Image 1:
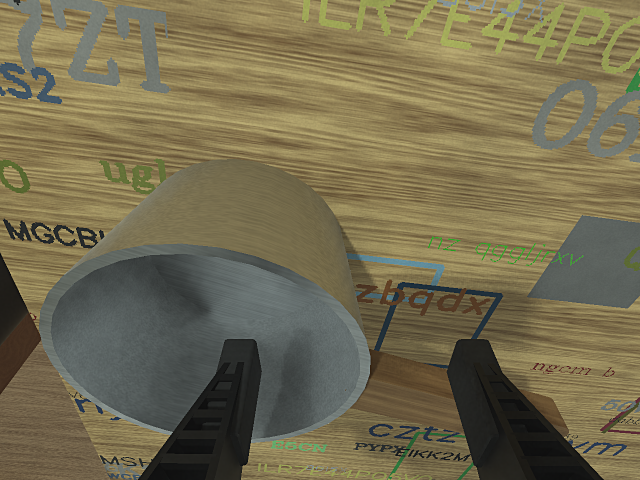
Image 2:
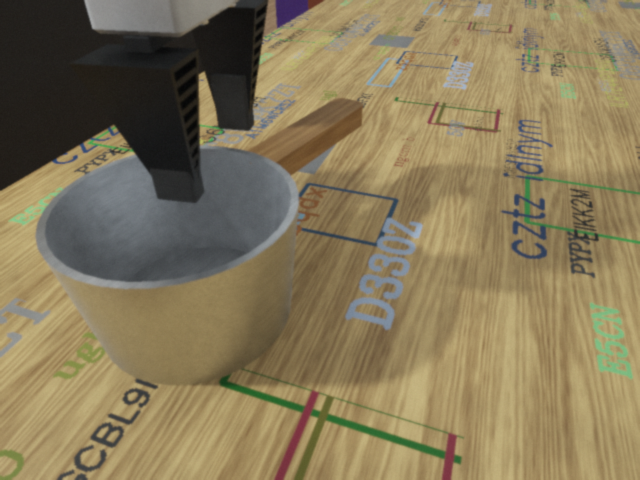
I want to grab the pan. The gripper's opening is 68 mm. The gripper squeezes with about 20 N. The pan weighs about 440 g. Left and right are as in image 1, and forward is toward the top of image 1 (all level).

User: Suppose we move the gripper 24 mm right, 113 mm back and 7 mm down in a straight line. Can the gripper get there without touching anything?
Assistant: No
